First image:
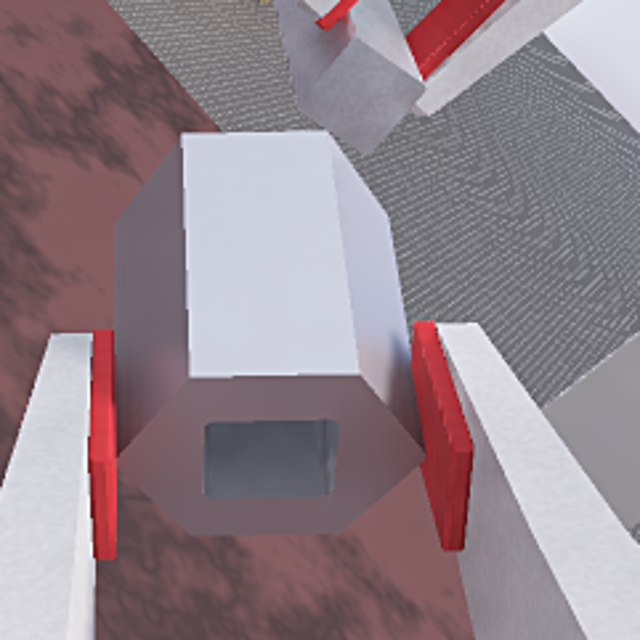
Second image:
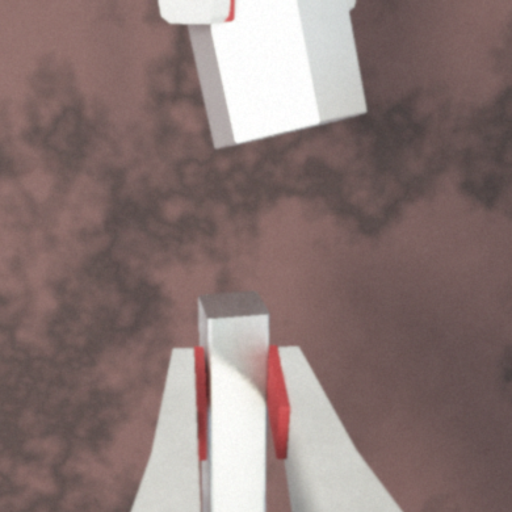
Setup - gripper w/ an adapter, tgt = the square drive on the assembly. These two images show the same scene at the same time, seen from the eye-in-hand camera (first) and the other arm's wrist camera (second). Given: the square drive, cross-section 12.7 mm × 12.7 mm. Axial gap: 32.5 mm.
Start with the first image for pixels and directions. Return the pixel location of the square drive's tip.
(361, 98)
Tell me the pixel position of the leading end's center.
(251, 217)
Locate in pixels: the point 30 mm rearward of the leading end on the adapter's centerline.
(267, 429)
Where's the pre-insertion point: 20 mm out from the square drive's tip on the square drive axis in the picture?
(383, 164)
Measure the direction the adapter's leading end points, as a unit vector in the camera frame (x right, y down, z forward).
[-0.01, -0.72, 0.69]
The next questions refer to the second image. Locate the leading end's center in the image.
(288, 131)
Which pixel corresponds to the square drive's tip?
(233, 304)
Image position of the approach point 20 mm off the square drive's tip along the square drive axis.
(233, 209)
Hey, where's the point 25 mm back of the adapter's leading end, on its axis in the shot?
(262, 4)
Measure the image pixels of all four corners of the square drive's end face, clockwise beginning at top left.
(197, 295), (256, 290), (270, 314), (207, 319)
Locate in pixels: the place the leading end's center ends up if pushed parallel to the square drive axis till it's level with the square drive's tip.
(284, 281)
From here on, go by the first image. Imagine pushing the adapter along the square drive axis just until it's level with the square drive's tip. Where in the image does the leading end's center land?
(235, 102)
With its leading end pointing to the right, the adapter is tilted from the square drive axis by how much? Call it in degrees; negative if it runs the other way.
4
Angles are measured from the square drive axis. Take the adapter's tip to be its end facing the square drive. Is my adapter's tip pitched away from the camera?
No.
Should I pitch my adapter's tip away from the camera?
Yes.
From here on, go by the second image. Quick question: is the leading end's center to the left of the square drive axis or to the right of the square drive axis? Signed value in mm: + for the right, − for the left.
10.7
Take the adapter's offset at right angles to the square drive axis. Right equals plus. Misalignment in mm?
10.7 mm
